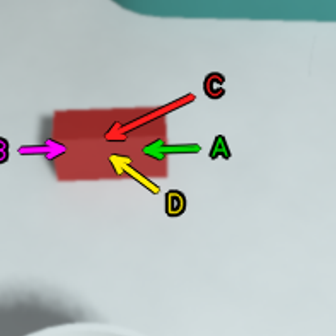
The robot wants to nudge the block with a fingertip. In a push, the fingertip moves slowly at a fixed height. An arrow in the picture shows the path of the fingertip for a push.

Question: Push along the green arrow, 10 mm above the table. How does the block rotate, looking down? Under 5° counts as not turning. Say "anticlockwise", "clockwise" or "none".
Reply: none
